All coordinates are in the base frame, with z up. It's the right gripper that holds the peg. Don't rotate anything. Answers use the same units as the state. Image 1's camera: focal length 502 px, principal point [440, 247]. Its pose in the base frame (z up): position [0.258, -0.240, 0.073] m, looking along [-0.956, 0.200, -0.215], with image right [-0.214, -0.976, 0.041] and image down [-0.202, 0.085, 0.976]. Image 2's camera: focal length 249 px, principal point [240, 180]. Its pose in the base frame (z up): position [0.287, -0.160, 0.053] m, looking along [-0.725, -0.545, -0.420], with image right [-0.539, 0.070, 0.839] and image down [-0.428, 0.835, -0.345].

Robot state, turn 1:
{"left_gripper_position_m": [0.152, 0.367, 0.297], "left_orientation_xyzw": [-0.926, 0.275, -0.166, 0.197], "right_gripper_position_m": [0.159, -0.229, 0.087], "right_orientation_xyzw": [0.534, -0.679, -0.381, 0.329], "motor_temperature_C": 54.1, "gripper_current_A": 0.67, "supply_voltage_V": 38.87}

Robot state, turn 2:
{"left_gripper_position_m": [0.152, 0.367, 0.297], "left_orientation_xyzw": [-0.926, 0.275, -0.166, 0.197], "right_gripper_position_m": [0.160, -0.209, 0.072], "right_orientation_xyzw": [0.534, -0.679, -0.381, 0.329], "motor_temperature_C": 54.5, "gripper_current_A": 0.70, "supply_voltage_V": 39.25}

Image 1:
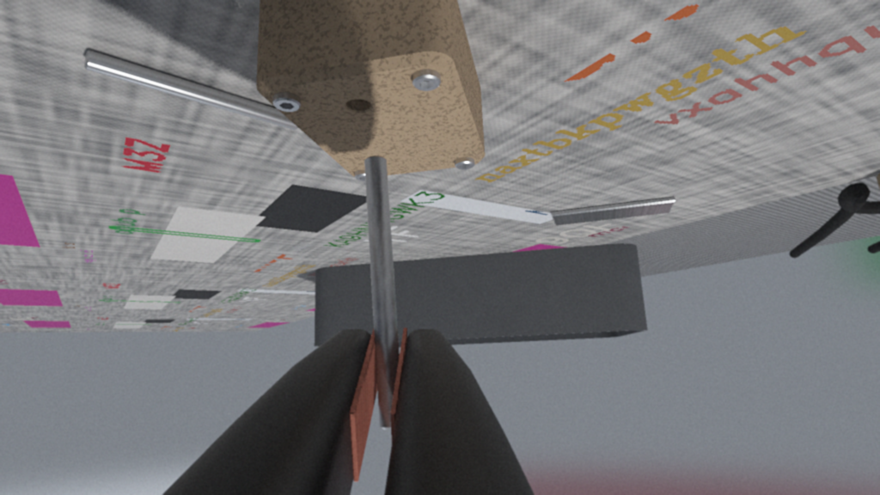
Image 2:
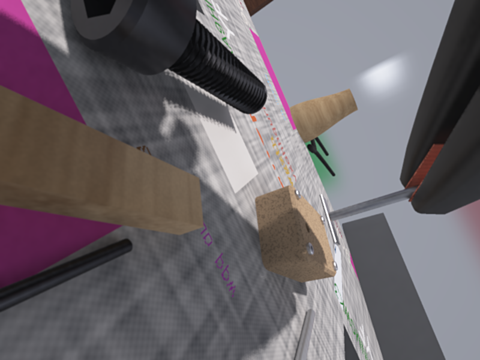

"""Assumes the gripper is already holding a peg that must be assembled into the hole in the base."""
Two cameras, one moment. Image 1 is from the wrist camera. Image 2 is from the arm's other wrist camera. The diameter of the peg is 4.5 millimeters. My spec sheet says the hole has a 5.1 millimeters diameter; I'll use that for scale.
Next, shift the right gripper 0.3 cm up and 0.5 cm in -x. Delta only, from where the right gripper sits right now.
[-0.005, 0.000, 0.003]
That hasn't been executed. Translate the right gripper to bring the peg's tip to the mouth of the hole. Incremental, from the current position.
[0.002, 0.003, -0.011]
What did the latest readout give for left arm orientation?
[-0.926, 0.275, -0.166, 0.197]
